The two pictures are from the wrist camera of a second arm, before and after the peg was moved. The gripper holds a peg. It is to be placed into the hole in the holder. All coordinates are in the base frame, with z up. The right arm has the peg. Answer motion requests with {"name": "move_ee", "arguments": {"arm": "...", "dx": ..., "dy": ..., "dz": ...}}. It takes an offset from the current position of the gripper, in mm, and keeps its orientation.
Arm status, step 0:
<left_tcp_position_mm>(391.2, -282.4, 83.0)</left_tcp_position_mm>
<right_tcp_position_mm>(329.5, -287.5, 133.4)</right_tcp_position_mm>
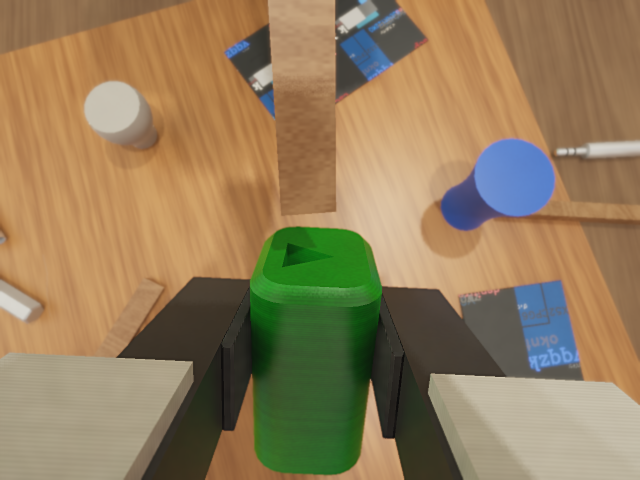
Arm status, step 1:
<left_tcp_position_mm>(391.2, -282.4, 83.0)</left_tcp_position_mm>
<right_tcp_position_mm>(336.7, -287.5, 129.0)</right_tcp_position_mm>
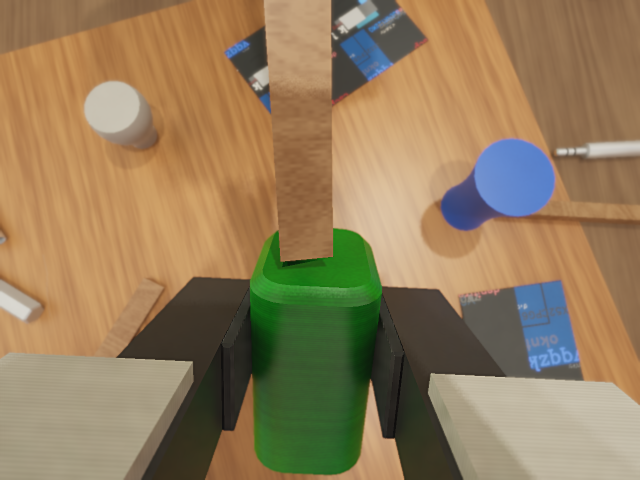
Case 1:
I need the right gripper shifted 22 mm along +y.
{"name": "move_ee", "arguments": {"arm": "right", "dx": 0.0, "dy": 22.0, "dz": 0.0}}

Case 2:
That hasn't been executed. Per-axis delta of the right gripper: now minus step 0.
(7.2, 0.0, -4.4)
